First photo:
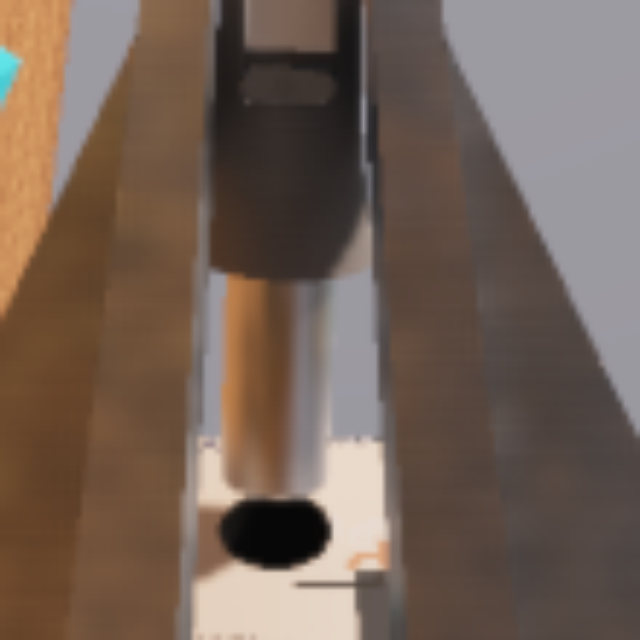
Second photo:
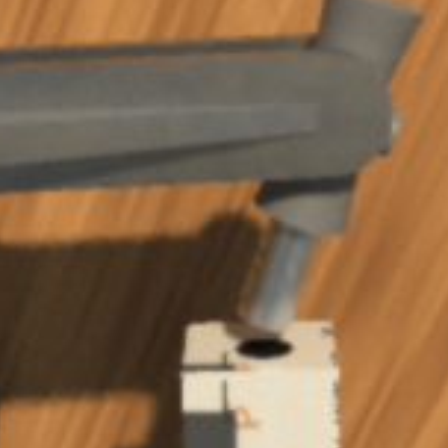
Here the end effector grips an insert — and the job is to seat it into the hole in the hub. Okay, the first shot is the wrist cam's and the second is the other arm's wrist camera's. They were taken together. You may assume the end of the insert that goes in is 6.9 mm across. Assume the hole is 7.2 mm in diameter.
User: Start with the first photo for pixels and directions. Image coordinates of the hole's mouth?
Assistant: [275, 529]
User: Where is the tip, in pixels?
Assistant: [274, 479]
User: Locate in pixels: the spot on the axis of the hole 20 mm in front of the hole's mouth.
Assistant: [274, 255]
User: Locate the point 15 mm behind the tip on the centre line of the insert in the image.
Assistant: [281, 236]
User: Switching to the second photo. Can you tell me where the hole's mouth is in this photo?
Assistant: [264, 348]
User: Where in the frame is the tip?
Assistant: [263, 318]
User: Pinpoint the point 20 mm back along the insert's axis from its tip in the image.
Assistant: [316, 167]
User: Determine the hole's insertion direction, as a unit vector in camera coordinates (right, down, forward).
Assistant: [0.02, 0.97, 0.26]
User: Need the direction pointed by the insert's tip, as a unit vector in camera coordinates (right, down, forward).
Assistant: [-0.31, 0.91, 0.28]
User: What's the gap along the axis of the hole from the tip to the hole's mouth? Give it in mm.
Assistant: 3.8 mm
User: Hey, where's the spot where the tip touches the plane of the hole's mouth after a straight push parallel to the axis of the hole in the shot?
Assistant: [264, 348]
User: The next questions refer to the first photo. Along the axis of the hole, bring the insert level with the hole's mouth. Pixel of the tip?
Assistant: [274, 529]
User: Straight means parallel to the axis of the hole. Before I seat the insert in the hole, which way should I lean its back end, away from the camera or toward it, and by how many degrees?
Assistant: Toward the camera, by 19 degrees.
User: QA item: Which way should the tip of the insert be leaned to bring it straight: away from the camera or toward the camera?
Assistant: The tip should be leaned 19° away from the camera.
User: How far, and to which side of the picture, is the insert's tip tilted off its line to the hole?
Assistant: 2° to the left
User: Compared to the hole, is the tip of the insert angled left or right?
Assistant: Left.
